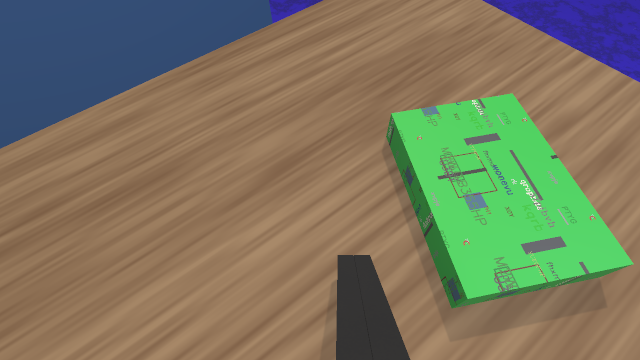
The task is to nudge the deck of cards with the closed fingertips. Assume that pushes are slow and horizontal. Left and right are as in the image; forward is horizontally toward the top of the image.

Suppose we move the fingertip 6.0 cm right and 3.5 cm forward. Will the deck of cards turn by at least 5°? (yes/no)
no

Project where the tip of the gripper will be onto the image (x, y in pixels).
[471, 197]
